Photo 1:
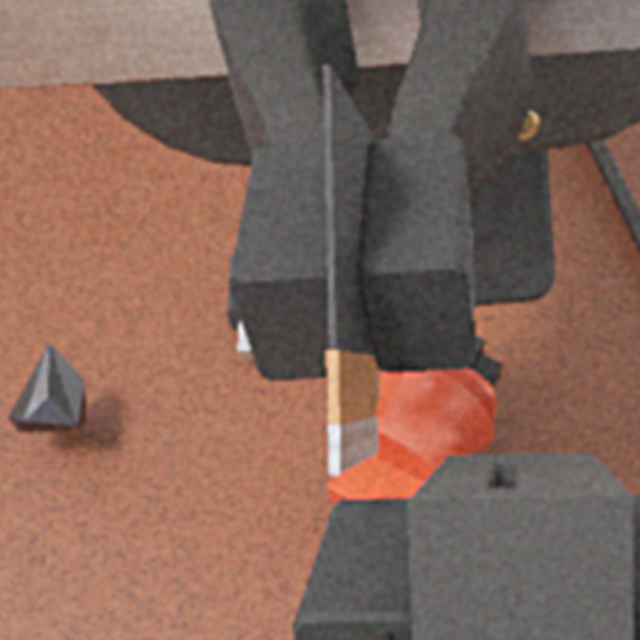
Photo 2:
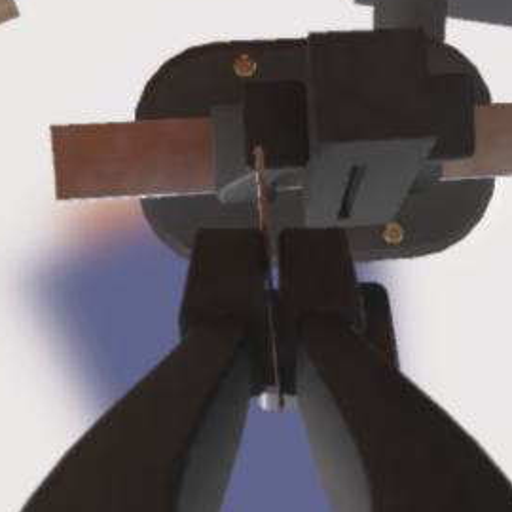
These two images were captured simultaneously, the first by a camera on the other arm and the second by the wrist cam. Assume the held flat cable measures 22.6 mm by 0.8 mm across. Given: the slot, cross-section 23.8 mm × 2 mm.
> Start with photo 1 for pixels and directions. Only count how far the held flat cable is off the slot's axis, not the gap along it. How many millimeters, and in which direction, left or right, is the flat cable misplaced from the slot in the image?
13.0 mm, left

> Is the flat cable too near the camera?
No

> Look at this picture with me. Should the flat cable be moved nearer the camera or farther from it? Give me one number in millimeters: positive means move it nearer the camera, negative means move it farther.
+10.6 mm

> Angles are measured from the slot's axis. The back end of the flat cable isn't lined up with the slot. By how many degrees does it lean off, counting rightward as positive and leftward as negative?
+2°

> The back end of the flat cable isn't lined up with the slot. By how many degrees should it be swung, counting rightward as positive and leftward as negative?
-2°

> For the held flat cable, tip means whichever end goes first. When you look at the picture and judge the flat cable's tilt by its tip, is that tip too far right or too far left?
The tip is too far left.
